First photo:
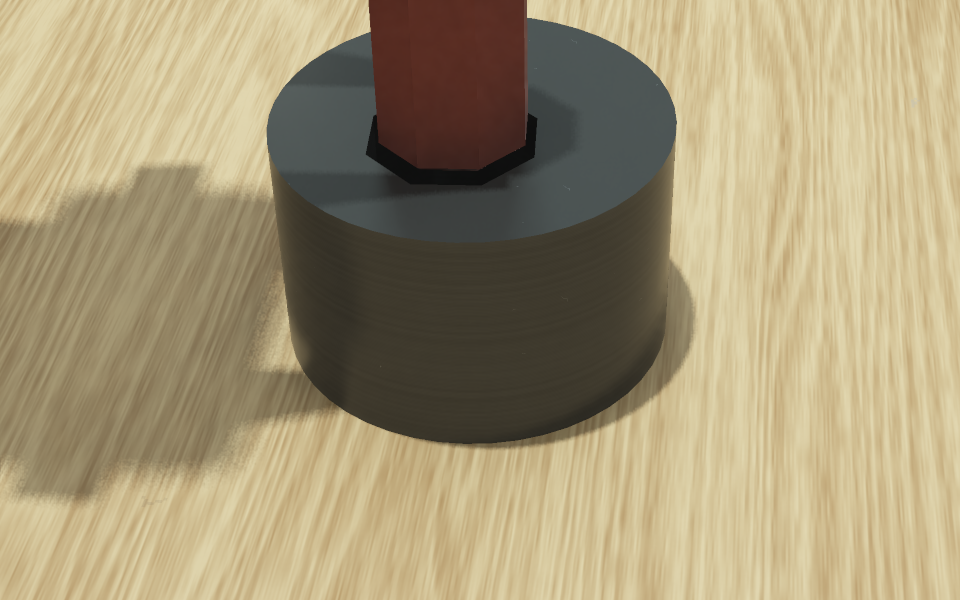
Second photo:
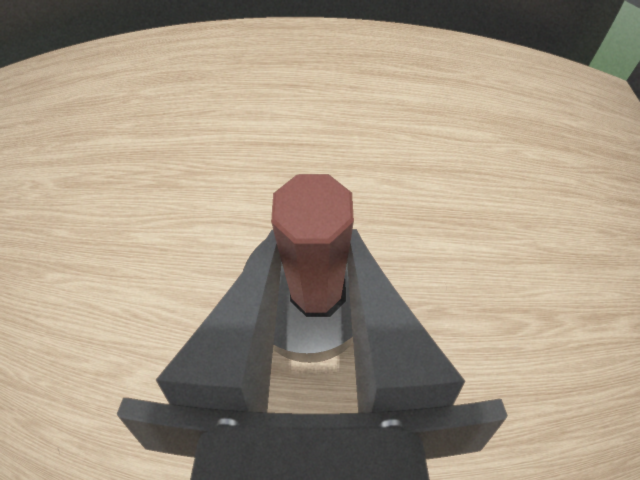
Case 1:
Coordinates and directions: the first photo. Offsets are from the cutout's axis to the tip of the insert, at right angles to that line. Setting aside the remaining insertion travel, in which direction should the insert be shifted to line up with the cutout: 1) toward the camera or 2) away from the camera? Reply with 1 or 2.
1
